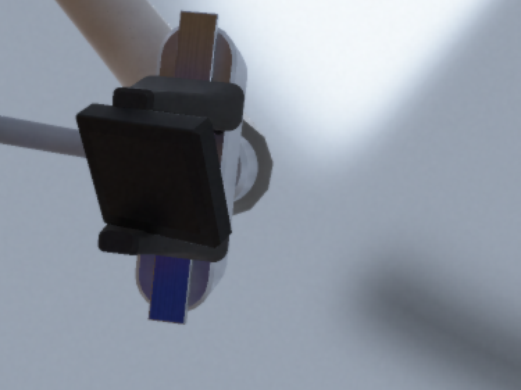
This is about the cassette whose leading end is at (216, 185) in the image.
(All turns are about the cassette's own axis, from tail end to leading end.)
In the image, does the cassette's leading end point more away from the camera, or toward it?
Toward
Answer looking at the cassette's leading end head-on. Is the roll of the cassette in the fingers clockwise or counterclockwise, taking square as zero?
Counterclockwise
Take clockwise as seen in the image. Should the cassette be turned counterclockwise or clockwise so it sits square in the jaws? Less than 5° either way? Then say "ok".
Clockwise
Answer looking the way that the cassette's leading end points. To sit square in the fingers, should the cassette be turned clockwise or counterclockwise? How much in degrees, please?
Counterclockwise, 31°
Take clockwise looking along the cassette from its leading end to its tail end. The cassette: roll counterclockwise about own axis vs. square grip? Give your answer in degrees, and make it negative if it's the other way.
+31
